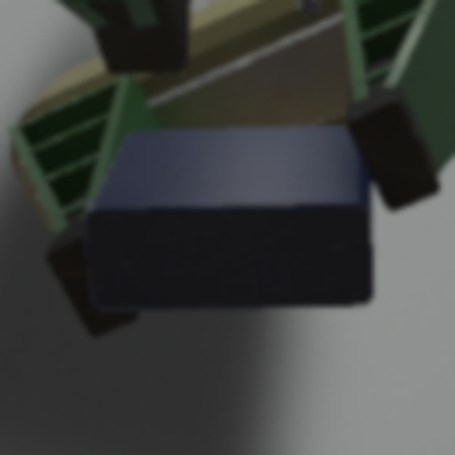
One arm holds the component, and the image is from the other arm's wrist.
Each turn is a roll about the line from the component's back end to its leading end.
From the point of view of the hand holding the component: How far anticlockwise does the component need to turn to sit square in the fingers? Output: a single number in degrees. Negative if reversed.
-23
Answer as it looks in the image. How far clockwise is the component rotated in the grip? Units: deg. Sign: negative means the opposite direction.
+23
